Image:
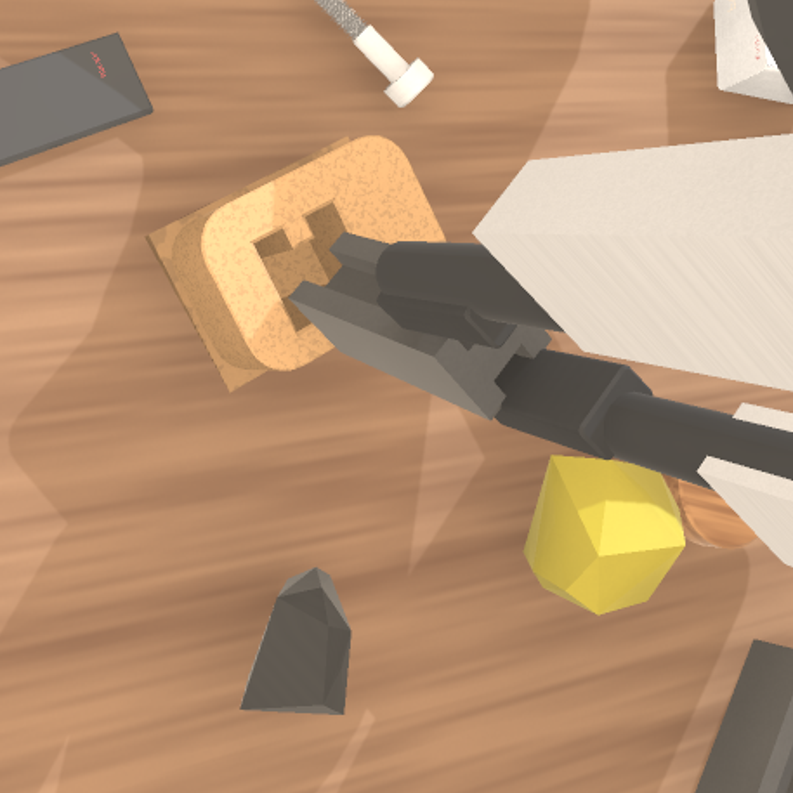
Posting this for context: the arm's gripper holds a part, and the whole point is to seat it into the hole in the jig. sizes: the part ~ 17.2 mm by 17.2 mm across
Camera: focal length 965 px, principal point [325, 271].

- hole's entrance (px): [316, 265]
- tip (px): [341, 292]
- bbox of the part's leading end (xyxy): [293, 234, 387, 349]
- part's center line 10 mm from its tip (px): [369, 302]
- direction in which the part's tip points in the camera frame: [-0.51, -0.17, 0.84]
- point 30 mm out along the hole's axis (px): [383, 250]
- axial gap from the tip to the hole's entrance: 4.9 mm
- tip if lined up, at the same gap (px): [326, 263]
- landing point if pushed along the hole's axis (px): [332, 294]
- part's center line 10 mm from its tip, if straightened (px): [363, 289]
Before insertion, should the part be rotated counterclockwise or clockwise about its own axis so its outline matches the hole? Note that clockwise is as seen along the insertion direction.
clockwise
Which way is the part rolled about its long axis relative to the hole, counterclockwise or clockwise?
counterclockwise
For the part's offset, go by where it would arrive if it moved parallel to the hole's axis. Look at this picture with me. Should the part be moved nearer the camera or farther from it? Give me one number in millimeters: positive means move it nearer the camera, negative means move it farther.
+2.1 mm
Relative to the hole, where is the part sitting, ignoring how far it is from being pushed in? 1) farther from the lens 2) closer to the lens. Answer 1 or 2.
1
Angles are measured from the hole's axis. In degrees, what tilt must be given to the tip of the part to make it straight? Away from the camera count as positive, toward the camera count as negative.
+6°
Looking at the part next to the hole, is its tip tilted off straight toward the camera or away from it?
Its tip is tilted off toward the camera.
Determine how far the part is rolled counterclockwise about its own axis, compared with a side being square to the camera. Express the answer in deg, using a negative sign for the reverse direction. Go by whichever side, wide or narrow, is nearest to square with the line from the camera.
-23
